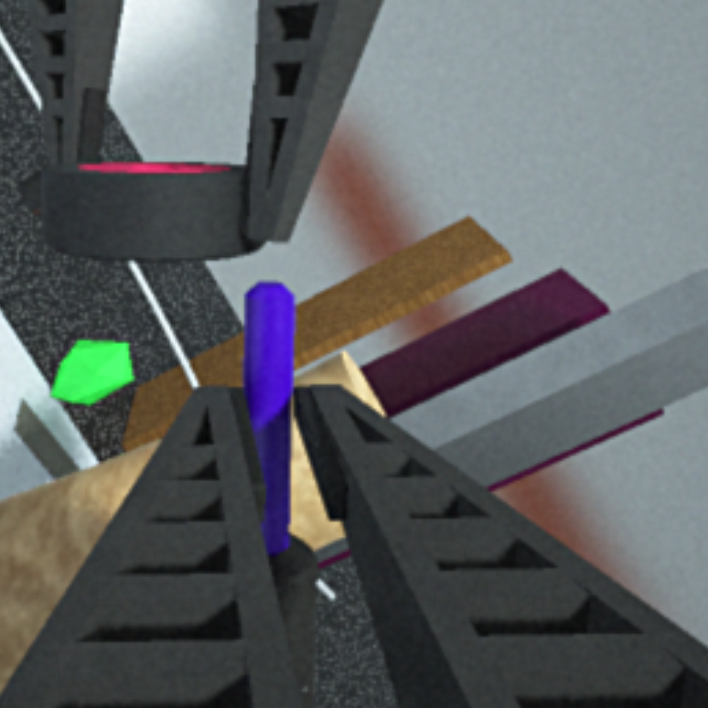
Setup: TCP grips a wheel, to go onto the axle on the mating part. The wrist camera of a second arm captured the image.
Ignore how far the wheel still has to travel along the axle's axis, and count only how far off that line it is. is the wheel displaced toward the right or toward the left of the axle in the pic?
toward the left
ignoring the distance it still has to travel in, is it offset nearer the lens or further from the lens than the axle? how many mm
further from the lens, 28.0 mm
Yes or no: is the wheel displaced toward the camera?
No
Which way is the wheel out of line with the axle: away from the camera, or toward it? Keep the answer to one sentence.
It is out of line away from the camera.
